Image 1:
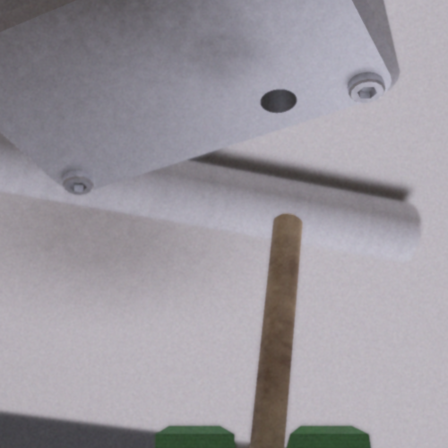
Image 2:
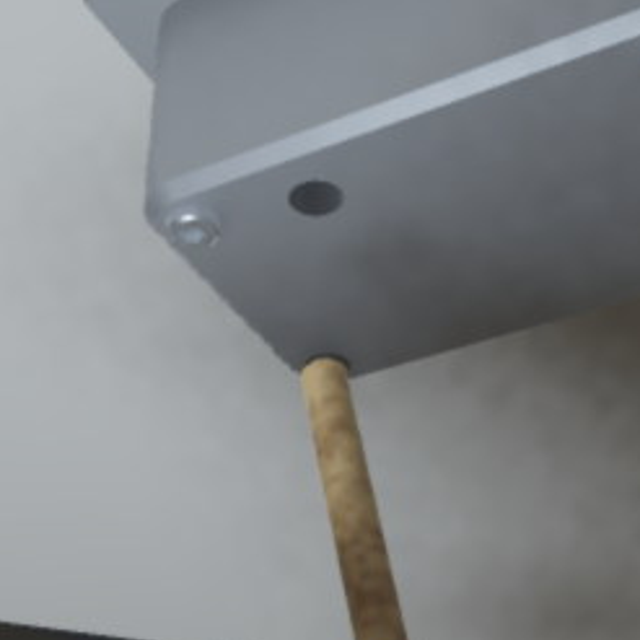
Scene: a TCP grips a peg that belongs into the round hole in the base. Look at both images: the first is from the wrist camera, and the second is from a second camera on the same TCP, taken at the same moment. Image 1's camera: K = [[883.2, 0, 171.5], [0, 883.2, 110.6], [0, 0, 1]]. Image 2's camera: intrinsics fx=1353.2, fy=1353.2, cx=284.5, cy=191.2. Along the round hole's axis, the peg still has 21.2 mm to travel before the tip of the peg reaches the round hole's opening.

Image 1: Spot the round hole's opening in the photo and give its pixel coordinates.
(278, 101)
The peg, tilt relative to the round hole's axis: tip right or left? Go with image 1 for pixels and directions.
Right
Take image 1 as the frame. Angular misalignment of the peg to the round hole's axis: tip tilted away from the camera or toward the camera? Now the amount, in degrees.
0 degrees
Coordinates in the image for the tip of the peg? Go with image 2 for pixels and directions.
(321, 367)
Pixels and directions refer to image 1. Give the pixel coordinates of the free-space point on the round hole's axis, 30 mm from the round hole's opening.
(296, 270)
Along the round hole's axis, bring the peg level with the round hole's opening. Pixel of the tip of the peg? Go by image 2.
(317, 193)
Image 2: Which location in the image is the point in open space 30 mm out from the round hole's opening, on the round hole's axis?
(320, 455)
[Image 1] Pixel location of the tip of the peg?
(288, 218)
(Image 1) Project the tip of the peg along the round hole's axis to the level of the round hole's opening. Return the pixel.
(276, 104)
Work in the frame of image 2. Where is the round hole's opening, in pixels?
(315, 198)
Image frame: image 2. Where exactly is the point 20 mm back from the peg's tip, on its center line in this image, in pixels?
(364, 563)
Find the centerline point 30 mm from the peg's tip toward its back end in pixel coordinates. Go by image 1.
(268, 429)
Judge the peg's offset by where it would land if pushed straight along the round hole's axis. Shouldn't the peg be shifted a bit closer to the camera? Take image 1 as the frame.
Yes
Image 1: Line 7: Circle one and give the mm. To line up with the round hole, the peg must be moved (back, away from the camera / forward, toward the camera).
Forward, toward the camera, 0.7 mm
